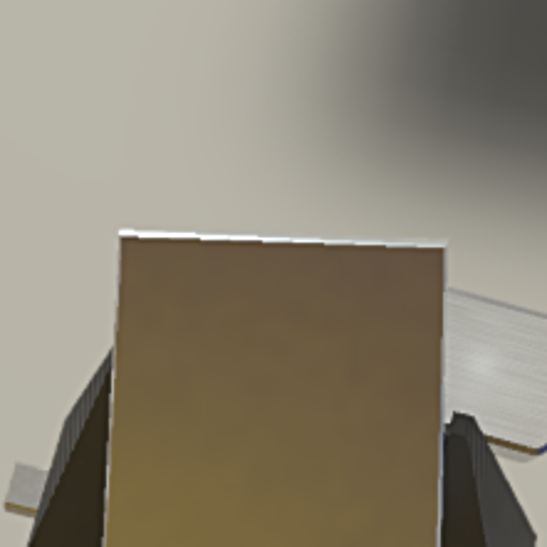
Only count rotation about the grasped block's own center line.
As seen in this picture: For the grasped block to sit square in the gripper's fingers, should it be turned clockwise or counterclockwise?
clockwise
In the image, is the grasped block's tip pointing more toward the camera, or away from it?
toward
